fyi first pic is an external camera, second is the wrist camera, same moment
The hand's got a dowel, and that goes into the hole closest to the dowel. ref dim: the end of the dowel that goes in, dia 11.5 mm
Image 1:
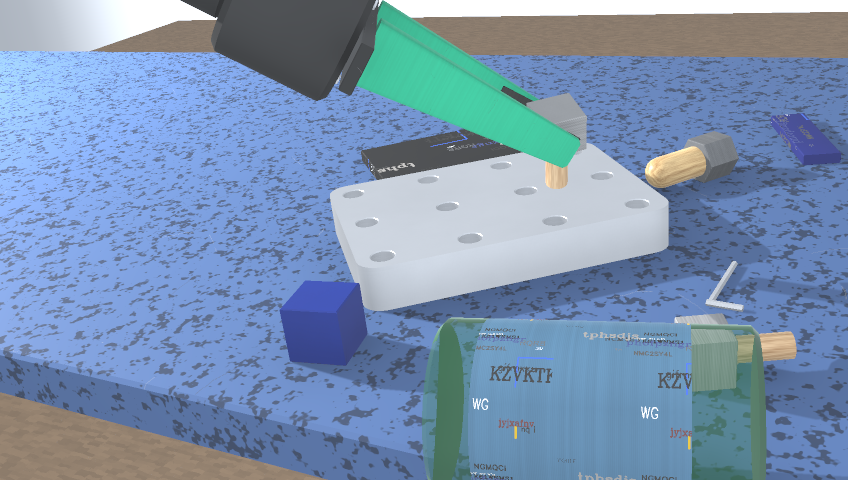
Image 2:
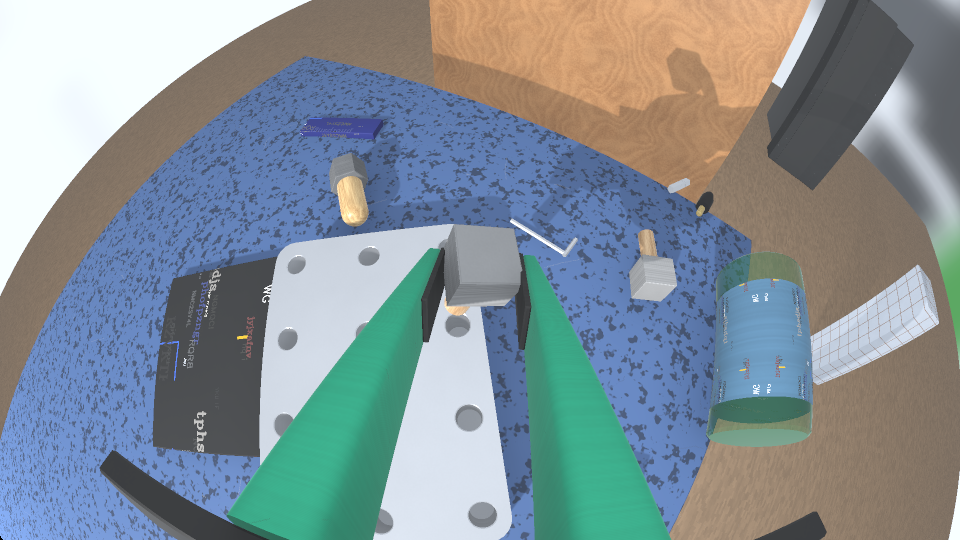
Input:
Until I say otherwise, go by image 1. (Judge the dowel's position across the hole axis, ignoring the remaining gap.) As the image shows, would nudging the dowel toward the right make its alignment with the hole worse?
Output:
Yes
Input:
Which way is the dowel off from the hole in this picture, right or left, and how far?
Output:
Right, 2.0 mm
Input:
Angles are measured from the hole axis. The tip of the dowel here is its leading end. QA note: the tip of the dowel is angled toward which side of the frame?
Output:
Left
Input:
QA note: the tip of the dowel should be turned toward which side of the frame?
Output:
Right
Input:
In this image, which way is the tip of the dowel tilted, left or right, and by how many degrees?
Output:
Left, 2.2 degrees
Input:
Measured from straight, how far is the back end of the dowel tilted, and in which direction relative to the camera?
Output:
16.4°, toward the camera
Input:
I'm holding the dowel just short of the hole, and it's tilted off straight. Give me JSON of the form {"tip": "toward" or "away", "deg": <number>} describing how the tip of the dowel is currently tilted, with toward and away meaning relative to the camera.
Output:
{"tip": "away", "deg": 16.4}
